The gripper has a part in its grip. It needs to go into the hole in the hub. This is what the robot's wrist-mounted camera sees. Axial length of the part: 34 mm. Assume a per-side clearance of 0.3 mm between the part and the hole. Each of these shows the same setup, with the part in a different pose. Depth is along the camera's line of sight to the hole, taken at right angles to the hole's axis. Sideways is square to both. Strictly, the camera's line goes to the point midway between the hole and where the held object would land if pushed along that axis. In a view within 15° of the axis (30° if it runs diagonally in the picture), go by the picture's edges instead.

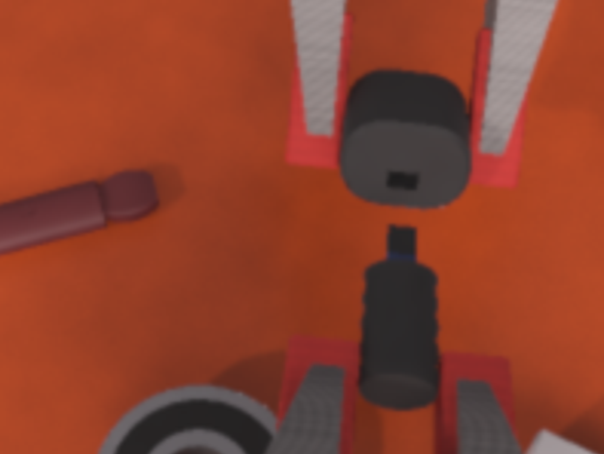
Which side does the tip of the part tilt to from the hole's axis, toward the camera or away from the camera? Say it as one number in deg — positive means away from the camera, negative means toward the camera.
0
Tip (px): (401, 232)
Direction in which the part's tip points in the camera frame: [0.11, -0.65, 0.75]
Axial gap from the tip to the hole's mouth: 13.9 mm

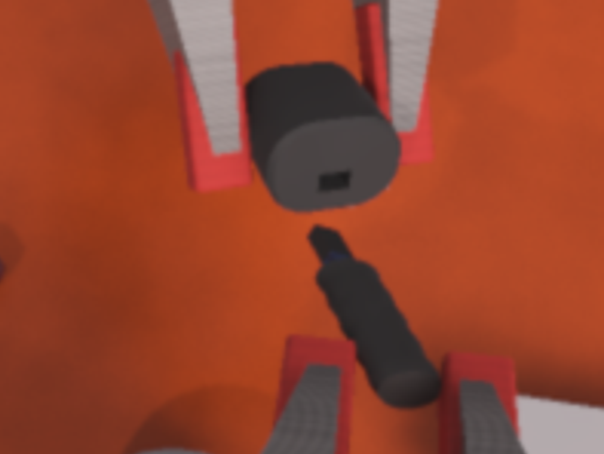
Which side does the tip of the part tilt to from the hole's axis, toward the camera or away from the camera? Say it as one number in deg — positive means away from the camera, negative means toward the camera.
0
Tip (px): (322, 233)
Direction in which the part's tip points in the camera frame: [-0.29, -0.64, 0.71]
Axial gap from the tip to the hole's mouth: 4.4 mm

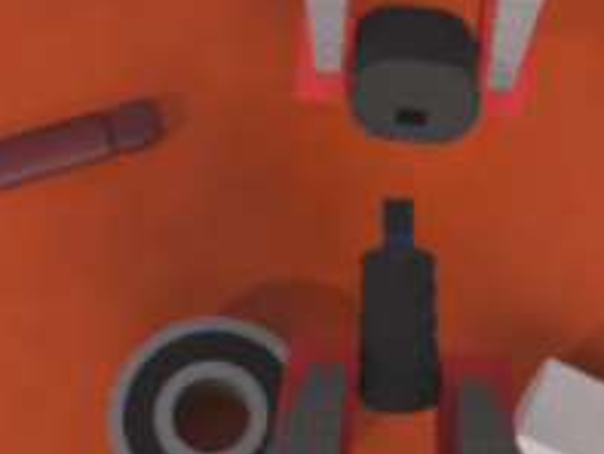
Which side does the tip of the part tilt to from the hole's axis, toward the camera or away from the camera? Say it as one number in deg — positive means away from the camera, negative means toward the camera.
-7
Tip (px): (397, 203)
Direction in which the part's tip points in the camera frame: [0.08, -0.80, 0.59]
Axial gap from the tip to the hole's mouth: 21.7 mm

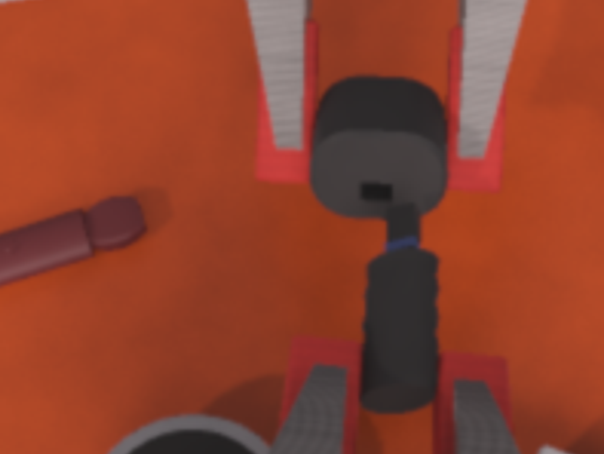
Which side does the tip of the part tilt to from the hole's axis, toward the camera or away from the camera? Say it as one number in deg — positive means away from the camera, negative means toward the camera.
-10
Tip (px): (404, 210)
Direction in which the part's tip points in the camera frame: [0.11, -0.76, 0.64]
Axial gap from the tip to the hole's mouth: 6.4 mm

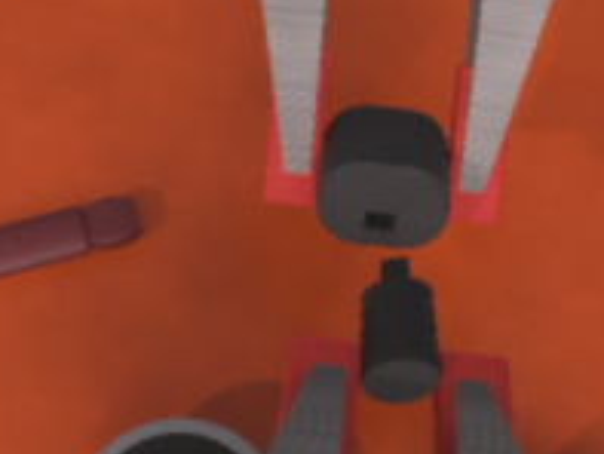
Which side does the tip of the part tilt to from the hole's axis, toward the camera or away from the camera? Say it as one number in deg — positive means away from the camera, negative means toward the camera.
13
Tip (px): (395, 265)
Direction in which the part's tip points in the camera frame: [0.09, -0.47, 0.88]
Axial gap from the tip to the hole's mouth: 9.0 mm

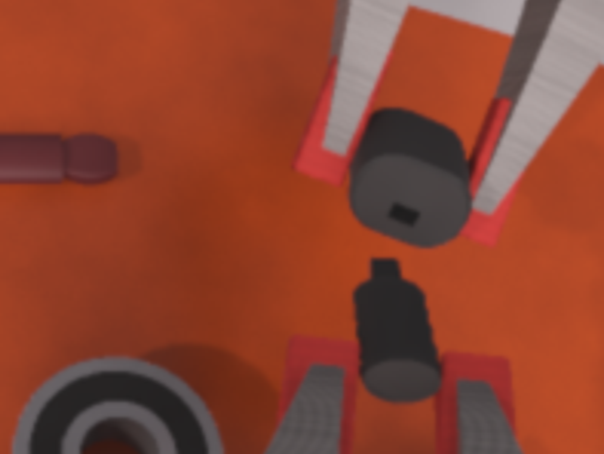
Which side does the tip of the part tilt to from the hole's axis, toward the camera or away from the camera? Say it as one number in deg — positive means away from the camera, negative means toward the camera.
9
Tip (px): (383, 265)
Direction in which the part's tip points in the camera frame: [0.03, -0.47, 0.88]
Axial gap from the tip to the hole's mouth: 19.5 mm

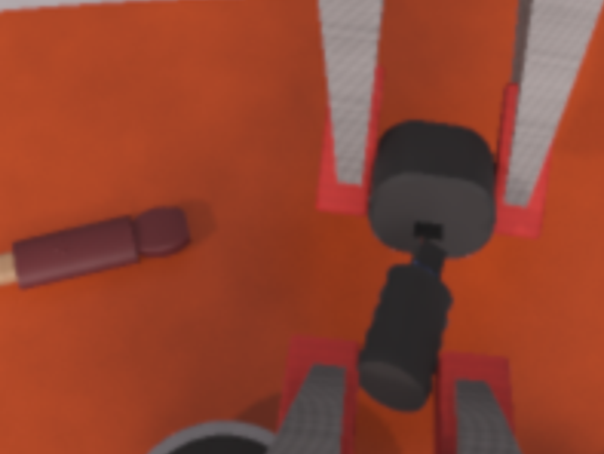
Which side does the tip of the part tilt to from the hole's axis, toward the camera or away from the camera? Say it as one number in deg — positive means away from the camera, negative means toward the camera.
5
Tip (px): (430, 249)
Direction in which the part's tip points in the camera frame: [0.28, -0.56, 0.78]
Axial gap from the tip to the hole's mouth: 14.0 mm

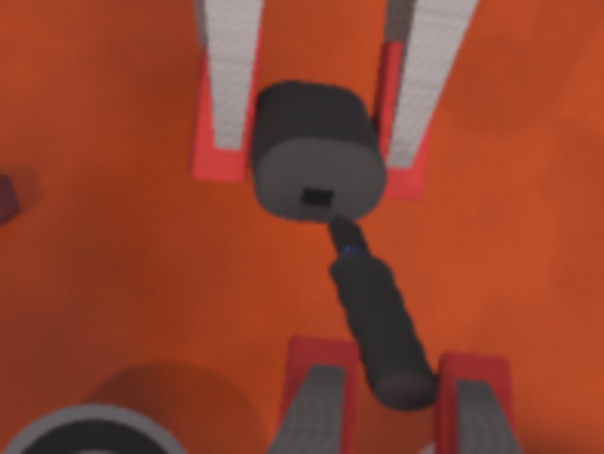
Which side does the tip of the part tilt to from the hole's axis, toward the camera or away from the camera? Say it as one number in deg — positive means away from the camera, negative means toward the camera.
-2
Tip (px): (342, 225)
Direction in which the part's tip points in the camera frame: [-0.19, -0.68, 0.71]
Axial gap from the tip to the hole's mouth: 11.6 mm
